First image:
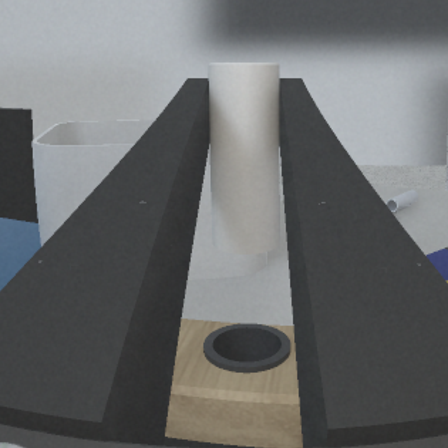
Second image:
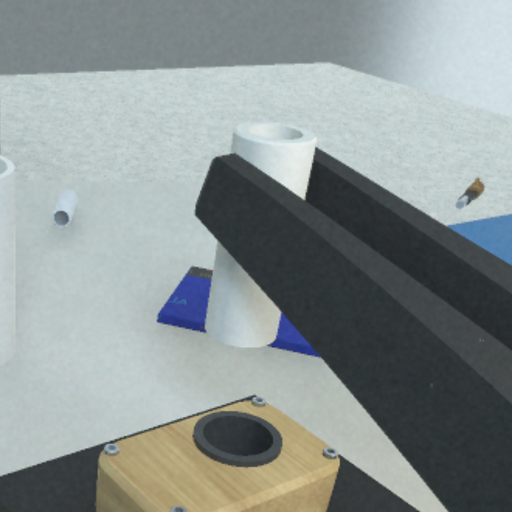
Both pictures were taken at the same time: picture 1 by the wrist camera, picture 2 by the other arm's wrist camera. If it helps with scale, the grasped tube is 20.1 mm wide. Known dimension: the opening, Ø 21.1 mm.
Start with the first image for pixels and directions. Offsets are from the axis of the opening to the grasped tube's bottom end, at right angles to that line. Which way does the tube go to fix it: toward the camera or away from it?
Toward the camera, 6 mm.
